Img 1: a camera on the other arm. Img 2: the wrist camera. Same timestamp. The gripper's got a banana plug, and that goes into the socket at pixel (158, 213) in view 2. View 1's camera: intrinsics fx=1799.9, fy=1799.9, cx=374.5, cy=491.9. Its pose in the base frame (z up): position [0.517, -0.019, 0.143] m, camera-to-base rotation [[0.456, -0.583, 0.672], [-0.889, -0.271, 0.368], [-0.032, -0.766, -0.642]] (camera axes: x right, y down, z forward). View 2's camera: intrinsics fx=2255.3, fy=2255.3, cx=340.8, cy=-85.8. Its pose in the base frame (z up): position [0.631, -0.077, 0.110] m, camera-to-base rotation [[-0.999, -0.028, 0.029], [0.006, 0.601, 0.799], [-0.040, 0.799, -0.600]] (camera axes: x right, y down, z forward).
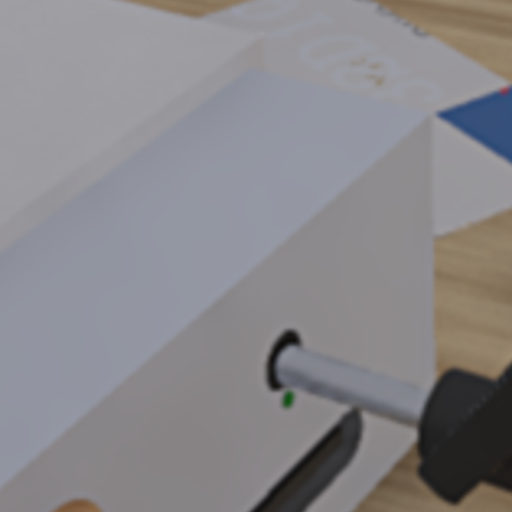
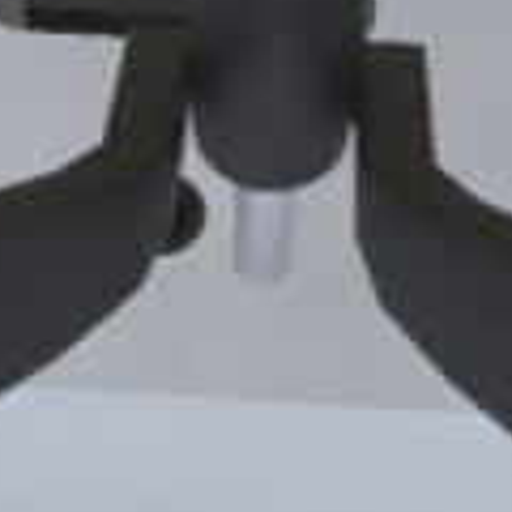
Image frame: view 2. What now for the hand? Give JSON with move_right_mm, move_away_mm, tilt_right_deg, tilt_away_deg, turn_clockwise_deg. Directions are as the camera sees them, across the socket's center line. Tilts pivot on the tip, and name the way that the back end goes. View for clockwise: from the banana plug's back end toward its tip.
{"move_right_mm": -7.2, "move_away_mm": 6.7, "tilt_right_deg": 0, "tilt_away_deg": 0, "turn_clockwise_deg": 0}
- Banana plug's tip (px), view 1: (283, 362)
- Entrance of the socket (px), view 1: (283, 360)
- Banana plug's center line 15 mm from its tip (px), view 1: (414, 406)
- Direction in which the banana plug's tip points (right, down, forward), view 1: [-0.86, -0.31, 0.41]
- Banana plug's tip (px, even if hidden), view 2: (261, 264)
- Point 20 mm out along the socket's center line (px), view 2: (156, 57)
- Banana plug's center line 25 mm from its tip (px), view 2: (275, 59)
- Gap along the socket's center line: 5 mm
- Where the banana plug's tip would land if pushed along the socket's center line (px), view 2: (259, 301)
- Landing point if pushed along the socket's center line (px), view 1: (238, 347)
